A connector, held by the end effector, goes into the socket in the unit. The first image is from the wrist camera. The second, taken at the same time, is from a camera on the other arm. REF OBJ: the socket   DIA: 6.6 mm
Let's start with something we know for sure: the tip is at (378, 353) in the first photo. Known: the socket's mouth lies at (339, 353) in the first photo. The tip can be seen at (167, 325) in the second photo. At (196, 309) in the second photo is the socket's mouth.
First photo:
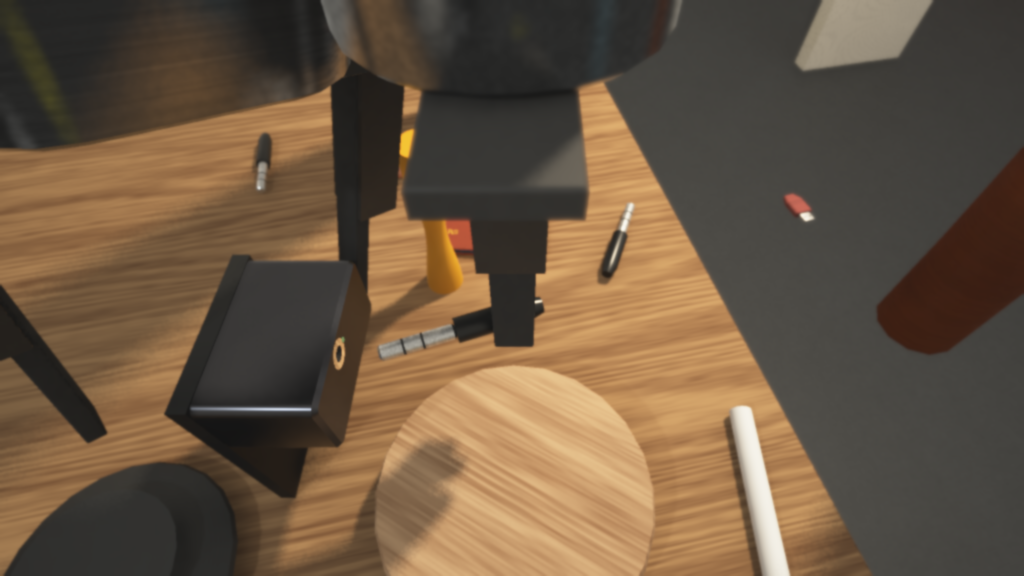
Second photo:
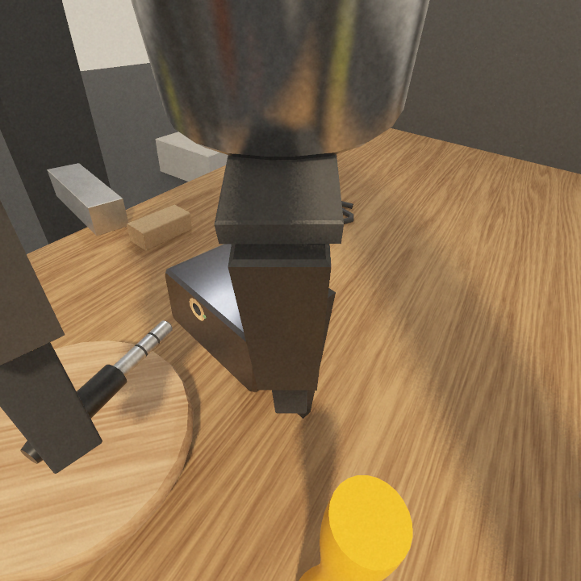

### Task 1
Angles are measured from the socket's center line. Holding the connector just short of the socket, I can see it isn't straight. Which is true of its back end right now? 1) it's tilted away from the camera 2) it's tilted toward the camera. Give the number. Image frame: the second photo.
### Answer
2
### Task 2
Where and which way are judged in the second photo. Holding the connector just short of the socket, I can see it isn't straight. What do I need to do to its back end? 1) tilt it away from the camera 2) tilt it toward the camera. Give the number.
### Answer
1
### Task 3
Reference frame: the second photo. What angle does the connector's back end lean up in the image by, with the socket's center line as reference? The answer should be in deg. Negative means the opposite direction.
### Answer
-13.7
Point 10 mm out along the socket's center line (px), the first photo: (365, 353)
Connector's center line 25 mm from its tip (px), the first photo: (443, 334)
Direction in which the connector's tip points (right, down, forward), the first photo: [-0.95, 0.28, -0.17]
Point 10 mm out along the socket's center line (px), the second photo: (178, 319)
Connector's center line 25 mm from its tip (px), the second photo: (125, 365)
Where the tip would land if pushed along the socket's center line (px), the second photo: (196, 309)
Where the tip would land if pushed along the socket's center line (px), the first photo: (339, 353)
